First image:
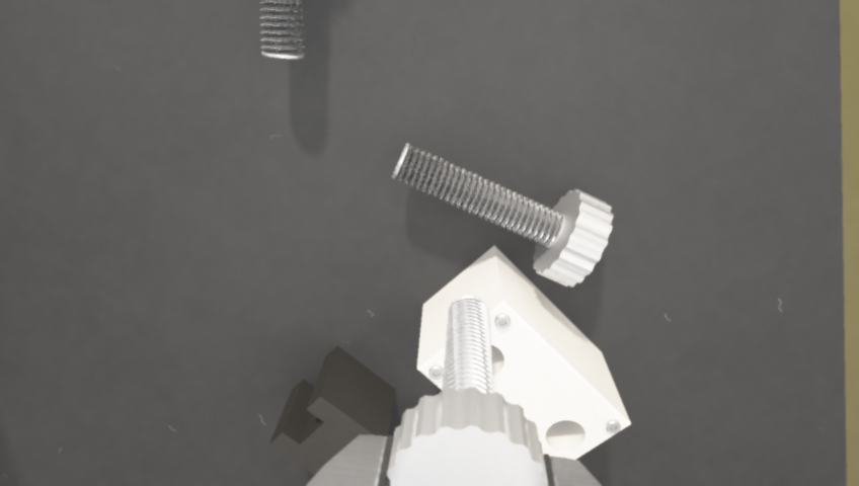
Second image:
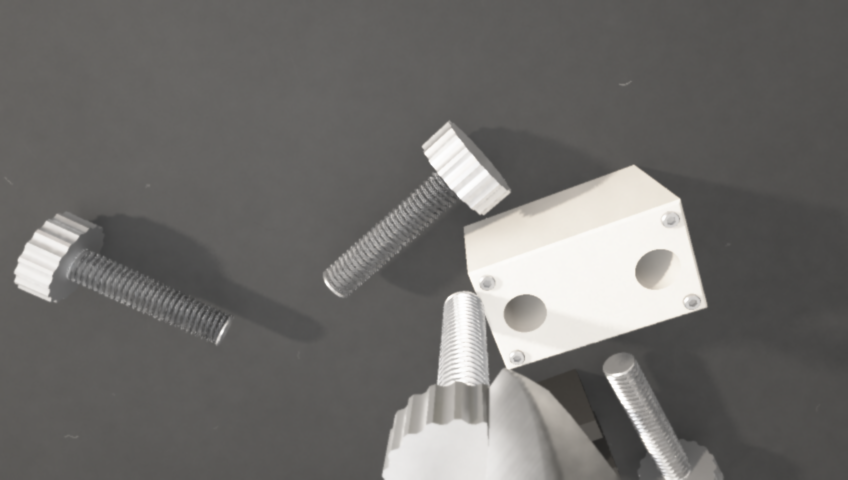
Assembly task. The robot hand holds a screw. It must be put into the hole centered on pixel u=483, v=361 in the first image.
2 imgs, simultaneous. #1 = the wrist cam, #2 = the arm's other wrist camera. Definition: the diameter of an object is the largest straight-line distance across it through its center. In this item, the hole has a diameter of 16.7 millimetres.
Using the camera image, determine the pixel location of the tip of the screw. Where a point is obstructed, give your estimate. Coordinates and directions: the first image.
(468, 313)
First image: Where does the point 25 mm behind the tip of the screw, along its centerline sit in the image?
(468, 349)
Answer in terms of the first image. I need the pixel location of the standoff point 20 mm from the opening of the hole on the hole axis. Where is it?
(486, 393)
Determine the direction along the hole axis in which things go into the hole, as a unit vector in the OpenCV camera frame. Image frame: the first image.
[0.04, -0.40, 0.91]
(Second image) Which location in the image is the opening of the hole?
(525, 313)
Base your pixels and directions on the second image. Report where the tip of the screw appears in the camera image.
(464, 308)
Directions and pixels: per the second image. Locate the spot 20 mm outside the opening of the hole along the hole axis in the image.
(532, 341)
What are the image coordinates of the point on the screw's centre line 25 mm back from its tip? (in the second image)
(463, 344)
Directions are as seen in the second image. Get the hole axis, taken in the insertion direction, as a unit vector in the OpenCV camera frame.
[0.03, -0.36, 0.93]
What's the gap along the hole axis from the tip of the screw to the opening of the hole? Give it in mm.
1.8 mm
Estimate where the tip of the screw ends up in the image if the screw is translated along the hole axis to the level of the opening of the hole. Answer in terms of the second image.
(463, 306)
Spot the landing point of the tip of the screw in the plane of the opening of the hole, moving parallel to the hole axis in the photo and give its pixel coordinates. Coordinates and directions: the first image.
(468, 310)
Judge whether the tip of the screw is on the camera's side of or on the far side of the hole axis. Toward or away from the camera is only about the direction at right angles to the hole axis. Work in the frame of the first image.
camera's side
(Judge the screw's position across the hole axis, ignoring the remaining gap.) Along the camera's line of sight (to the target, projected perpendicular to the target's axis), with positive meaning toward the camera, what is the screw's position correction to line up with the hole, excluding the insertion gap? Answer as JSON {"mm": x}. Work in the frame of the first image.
{"mm": -23.3}
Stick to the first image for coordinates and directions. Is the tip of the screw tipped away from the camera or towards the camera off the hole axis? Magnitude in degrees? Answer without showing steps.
2° away
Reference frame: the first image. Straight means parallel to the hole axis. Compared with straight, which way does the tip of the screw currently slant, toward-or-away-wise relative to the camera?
Away from the camera
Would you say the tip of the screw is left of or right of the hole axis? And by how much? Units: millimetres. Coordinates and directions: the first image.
4.4 mm left
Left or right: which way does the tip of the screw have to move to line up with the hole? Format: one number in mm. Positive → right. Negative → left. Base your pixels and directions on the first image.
+4.4
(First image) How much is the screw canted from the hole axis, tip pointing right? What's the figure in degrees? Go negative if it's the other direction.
+2
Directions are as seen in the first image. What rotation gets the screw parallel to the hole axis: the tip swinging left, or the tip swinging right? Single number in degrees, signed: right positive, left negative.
-2
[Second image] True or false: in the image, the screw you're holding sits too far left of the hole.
True
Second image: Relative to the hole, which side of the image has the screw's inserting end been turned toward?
Right
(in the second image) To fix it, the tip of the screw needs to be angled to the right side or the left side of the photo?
It needs to be angled to the left side.
